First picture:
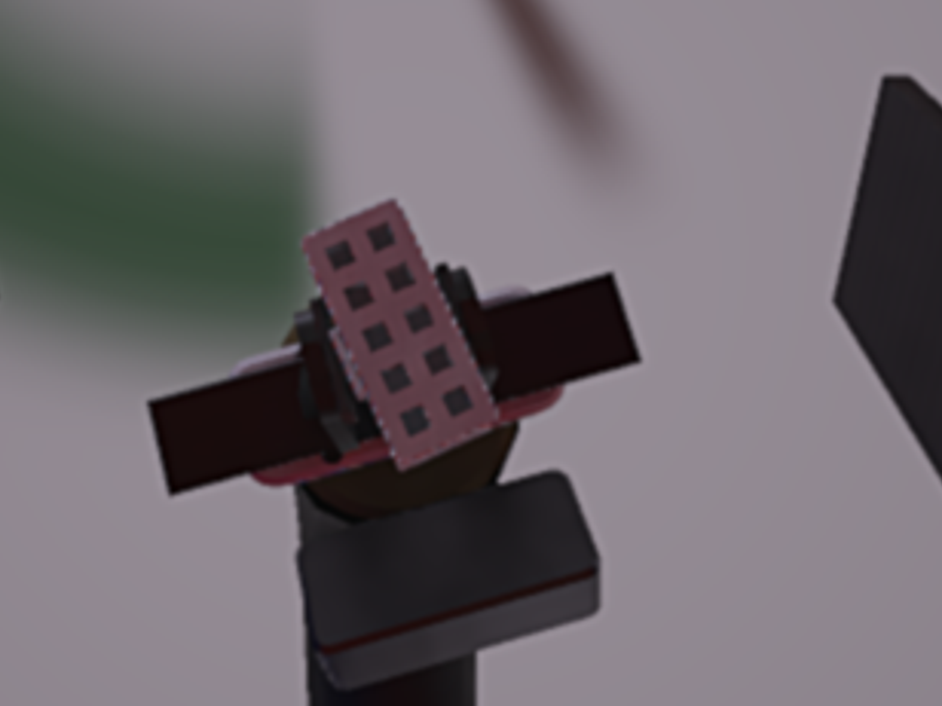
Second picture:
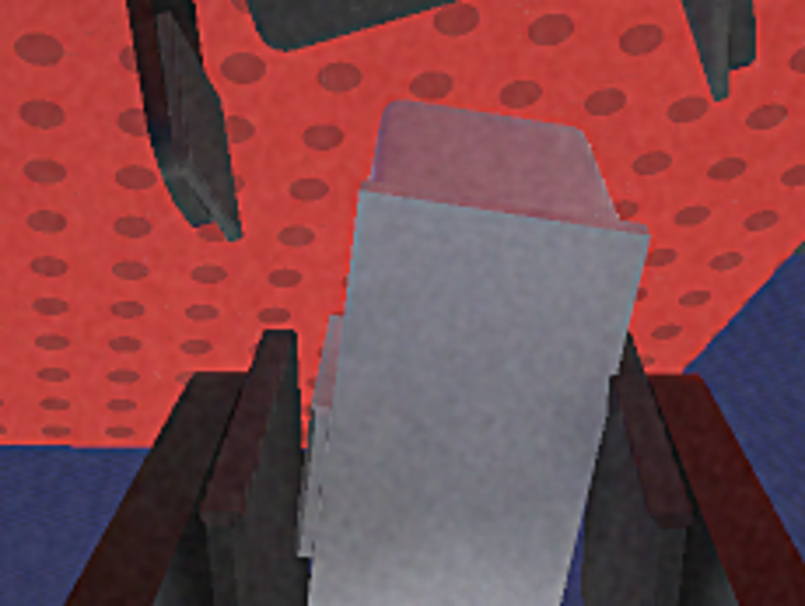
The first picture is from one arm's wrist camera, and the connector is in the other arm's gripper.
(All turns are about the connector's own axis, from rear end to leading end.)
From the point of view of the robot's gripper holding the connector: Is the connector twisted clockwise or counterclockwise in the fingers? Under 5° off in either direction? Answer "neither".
Clockwise
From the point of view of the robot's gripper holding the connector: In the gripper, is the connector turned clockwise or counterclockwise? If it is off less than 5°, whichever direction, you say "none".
Clockwise
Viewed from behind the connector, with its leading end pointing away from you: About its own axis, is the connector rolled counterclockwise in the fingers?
No
